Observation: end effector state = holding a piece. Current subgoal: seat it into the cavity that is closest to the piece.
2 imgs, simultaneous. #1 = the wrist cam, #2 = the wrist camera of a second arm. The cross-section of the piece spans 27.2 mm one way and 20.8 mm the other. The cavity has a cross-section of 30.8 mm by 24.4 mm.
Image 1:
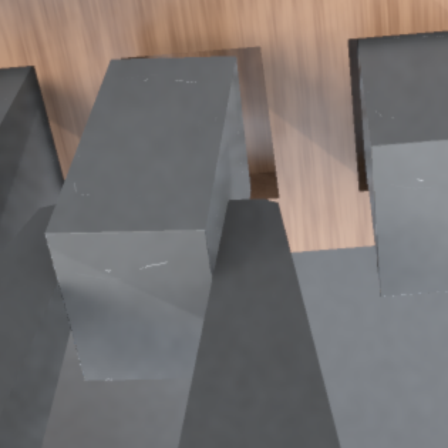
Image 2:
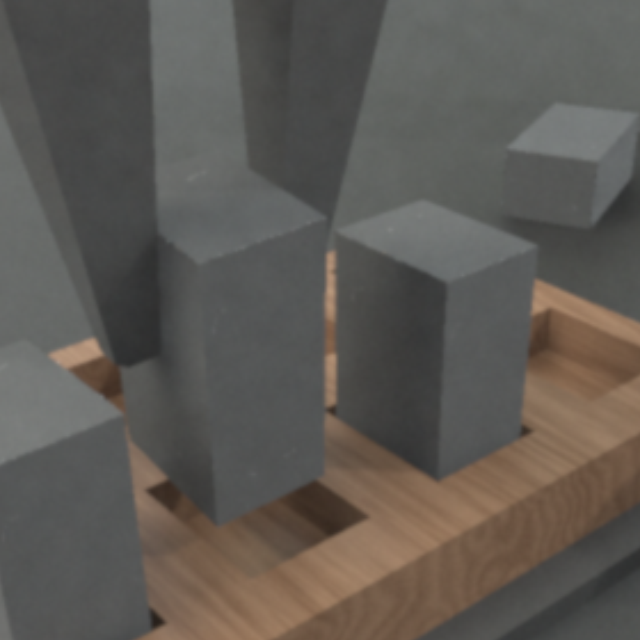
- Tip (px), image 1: (184, 127)
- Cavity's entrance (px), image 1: (203, 131)
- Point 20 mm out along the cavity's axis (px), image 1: (194, 187)
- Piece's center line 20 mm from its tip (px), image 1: (168, 195)
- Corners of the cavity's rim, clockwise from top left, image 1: (120, 58), (260, 46), (279, 198), (152, 208)
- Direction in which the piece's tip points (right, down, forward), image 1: [0.01, -0.62, 0.78]
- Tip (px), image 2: (224, 457)
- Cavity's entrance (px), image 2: (254, 503)
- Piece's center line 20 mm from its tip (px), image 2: (218, 357)
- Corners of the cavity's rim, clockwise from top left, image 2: (143, 489), (257, 438), (370, 517), (250, 579)
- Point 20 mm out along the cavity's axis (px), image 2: (248, 401)
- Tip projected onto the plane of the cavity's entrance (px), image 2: (227, 494)
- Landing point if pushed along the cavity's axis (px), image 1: (188, 108)

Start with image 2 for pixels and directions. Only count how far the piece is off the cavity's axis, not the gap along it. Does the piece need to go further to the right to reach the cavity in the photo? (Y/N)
Y

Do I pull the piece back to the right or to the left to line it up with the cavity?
right

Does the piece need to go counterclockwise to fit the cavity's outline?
Yes

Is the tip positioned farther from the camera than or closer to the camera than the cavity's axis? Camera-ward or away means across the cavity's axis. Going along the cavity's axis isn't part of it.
Farther

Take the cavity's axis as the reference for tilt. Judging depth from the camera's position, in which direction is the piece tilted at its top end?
Toward the camera's position

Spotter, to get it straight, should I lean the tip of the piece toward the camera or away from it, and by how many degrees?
Toward the camera, 6°

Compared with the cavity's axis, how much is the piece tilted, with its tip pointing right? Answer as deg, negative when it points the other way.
-1

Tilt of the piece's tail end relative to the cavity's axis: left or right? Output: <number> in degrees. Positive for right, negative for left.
1
